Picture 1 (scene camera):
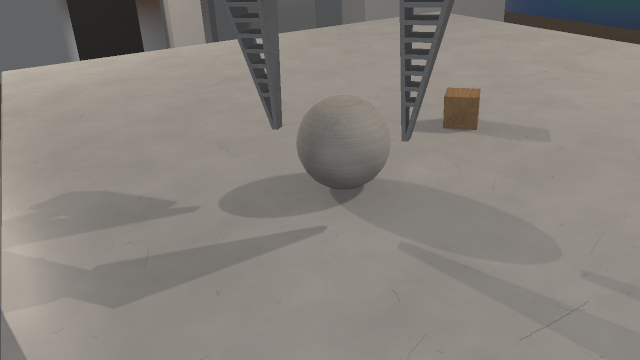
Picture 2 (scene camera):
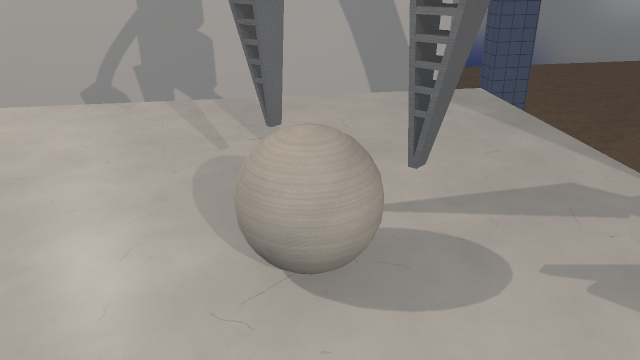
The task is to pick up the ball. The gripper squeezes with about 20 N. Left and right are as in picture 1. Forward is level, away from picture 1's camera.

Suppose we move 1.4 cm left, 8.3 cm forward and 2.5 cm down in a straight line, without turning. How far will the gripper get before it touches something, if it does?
About 4.0 cm
